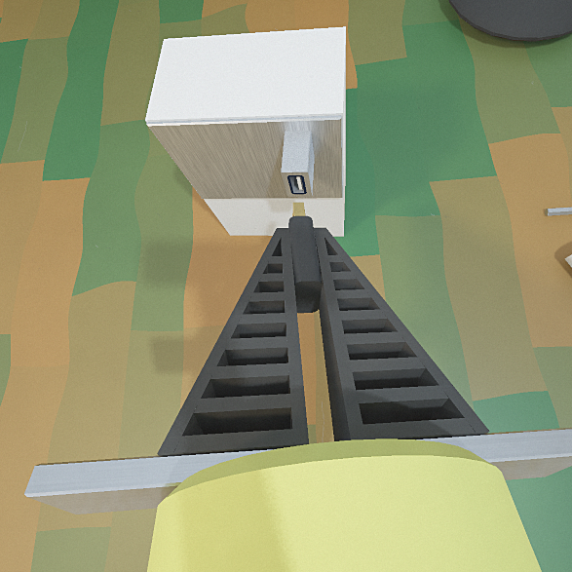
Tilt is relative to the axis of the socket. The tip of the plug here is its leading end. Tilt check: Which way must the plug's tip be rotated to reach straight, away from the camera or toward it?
The tip must be rotated 24° toward the camera.
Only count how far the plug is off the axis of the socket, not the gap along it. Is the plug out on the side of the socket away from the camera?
Yes
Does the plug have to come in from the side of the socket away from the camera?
Yes
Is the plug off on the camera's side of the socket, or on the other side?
the other side
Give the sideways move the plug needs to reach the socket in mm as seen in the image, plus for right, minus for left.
-1 mm
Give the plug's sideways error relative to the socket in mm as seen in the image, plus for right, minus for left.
+1 mm
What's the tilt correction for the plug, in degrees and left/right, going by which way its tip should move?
6° right
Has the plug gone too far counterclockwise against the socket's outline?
No
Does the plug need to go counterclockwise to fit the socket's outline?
Yes
